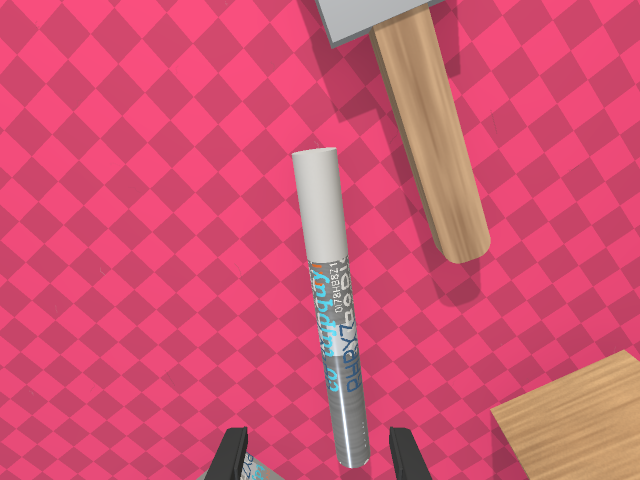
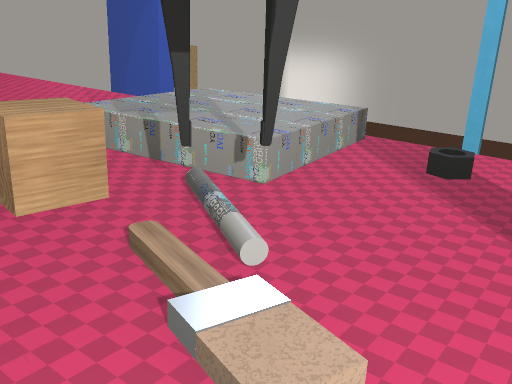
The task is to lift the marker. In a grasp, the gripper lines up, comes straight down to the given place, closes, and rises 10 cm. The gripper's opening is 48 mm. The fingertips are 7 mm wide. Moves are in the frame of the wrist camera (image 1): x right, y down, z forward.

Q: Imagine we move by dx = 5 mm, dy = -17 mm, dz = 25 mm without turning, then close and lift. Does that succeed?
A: No.

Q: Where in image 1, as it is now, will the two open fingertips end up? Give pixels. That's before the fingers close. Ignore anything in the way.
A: (270, 361) and (389, 361)
